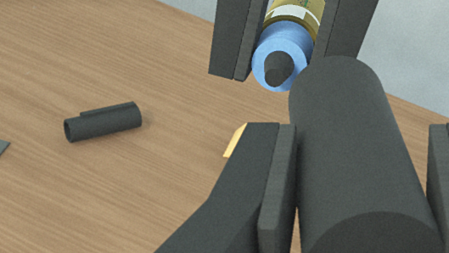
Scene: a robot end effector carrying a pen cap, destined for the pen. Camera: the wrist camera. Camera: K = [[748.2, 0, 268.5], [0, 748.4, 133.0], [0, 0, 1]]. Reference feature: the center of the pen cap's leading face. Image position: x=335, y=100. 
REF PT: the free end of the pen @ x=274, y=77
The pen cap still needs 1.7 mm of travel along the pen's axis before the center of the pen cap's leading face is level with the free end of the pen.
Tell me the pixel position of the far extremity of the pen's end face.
x=272, y=87
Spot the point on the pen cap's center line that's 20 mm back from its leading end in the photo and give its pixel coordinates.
x=348, y=152
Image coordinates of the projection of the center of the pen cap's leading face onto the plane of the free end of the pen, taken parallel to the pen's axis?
x=336, y=97
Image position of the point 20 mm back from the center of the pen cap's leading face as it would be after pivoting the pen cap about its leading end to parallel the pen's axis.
x=331, y=141
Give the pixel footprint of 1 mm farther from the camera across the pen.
5.4
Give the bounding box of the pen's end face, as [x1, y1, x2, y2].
[264, 68, 283, 87]
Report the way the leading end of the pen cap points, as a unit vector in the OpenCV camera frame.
[-0.01, -0.43, 0.90]
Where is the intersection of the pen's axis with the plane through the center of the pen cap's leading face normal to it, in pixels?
x=273, y=80
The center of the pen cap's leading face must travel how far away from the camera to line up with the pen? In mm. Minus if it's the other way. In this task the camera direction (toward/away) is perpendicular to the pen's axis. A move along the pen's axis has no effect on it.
-1
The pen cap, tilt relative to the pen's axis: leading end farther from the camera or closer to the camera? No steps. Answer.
closer
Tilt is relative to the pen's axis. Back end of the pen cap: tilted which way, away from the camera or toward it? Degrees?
Away from the camera, 3.1°
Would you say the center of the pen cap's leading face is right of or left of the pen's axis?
right
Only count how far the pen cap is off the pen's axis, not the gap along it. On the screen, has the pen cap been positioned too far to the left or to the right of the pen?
It has been positioned too far to the right.
